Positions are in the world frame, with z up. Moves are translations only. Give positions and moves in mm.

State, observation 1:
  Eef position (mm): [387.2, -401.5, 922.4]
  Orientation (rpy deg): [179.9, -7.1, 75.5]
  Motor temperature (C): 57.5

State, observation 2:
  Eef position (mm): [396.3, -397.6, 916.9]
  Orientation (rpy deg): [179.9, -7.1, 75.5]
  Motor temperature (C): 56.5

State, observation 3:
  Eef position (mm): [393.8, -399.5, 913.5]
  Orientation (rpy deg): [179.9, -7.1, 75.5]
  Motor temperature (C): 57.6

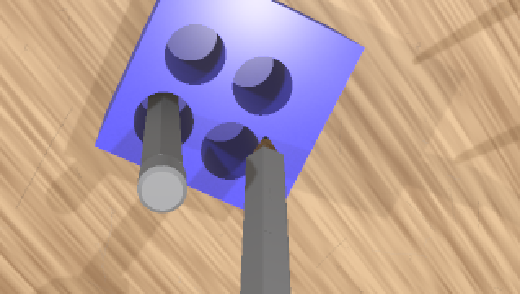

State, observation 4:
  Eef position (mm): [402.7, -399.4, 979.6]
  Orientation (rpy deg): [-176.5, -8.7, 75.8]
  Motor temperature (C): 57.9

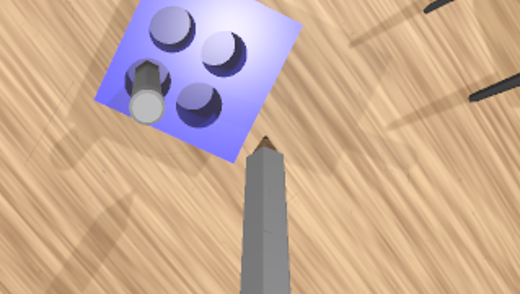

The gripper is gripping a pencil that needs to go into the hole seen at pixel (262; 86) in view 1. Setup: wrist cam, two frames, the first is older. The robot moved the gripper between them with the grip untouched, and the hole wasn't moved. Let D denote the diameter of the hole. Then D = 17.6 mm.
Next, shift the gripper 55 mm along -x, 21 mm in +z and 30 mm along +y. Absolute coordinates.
[347.7, -369.4, 1000.6]
